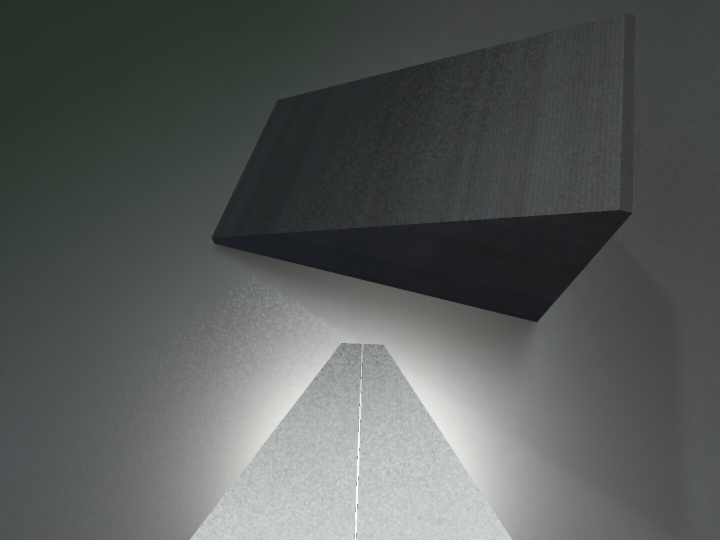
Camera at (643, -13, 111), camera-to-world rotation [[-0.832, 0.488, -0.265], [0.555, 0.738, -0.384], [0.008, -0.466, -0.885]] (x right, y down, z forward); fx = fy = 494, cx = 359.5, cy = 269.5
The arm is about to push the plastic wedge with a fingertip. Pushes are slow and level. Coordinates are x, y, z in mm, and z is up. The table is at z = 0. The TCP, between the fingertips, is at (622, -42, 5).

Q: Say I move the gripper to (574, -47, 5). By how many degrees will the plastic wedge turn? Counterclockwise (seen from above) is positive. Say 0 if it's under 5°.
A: 25

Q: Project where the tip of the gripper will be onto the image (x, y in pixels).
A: (508, 233)

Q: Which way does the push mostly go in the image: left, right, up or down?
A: right

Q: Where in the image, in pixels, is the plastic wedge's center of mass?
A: (446, 174)

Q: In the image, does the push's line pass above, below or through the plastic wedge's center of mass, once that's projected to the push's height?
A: Below it
